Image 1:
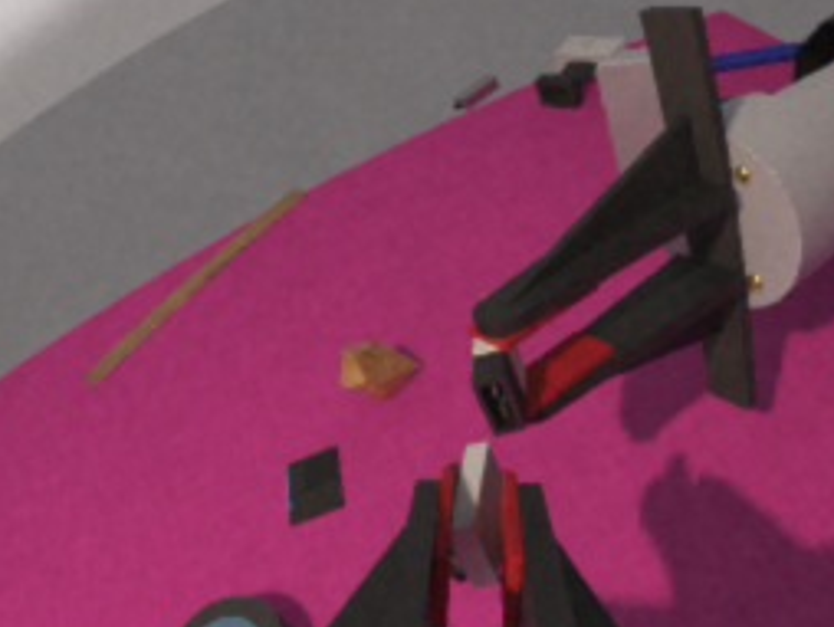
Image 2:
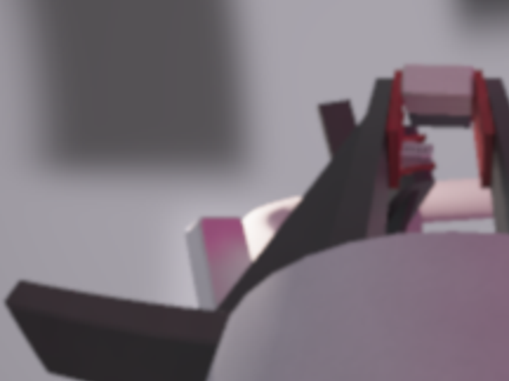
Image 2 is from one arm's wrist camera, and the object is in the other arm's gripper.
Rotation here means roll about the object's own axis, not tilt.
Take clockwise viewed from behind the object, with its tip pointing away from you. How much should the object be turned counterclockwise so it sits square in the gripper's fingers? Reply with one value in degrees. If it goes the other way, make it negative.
-21
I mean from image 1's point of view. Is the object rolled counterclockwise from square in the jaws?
yes
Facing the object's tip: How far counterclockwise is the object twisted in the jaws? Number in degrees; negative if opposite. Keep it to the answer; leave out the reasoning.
-21
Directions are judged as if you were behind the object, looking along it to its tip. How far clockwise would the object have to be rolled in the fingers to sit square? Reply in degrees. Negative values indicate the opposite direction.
21
